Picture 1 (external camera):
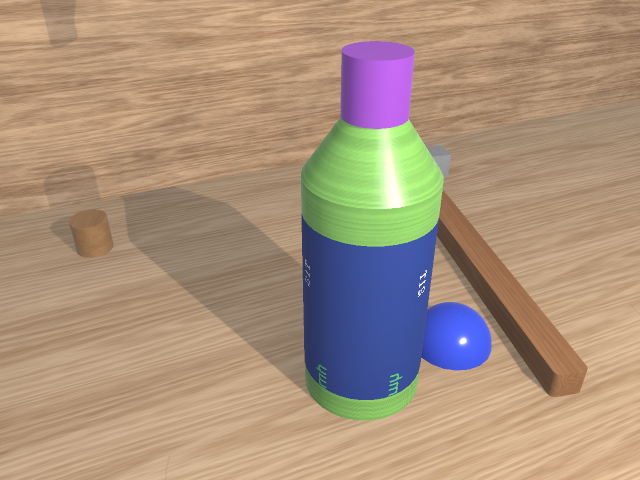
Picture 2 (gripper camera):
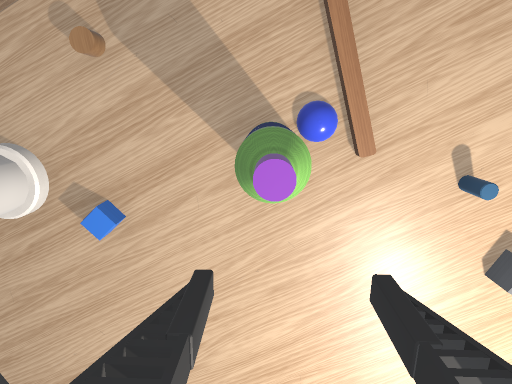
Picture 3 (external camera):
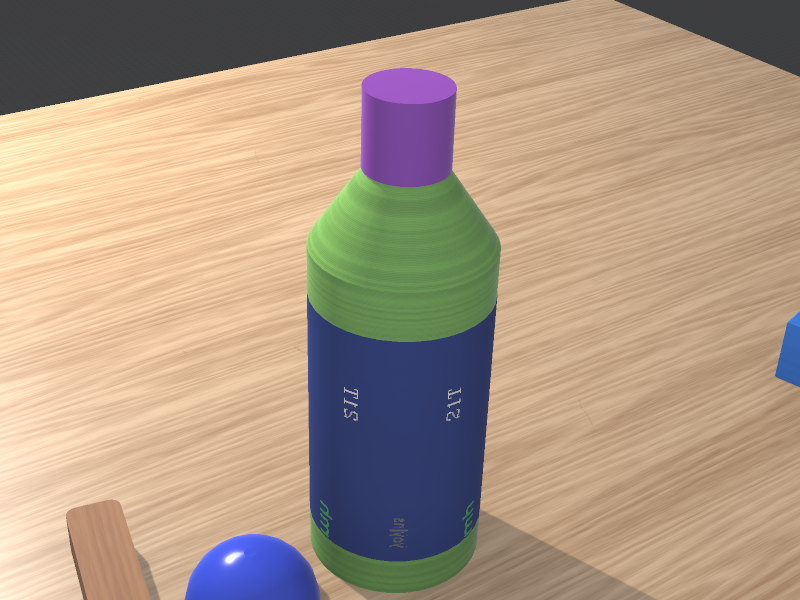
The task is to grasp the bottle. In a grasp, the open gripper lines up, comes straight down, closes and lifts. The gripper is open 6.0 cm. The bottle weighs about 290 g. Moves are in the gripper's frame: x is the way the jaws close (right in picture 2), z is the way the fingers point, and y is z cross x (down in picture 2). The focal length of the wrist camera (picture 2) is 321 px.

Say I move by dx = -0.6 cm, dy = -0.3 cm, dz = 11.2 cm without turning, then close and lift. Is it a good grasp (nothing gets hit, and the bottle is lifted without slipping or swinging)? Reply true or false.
false

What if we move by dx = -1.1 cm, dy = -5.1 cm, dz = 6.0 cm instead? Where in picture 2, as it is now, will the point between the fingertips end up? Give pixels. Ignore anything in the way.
(265, 136)

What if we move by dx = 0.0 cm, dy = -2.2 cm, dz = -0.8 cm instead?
(295, 241)

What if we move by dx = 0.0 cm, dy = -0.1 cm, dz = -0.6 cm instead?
(294, 291)

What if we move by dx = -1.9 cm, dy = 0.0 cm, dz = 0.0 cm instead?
(242, 284)

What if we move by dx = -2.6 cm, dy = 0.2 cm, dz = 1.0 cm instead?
(227, 275)

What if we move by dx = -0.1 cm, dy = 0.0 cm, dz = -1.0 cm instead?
(289, 300)
